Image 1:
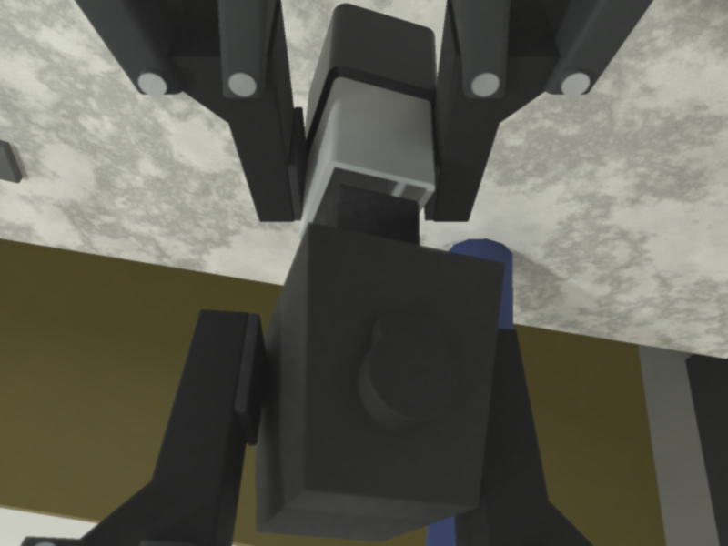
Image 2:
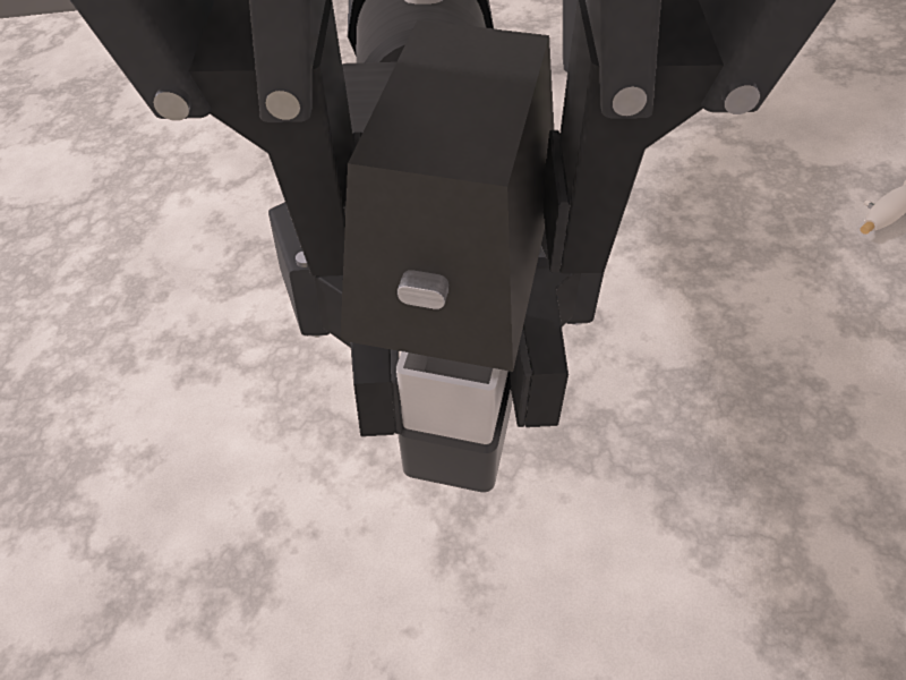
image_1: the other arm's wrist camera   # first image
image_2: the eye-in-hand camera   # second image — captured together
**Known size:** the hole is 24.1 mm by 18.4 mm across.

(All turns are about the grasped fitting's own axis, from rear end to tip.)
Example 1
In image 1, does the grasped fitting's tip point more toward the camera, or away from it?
Away
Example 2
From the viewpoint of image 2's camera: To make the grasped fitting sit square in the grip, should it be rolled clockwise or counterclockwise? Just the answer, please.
Counterclockwise
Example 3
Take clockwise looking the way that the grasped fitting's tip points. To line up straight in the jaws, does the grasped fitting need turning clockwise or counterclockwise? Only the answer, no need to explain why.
Counterclockwise
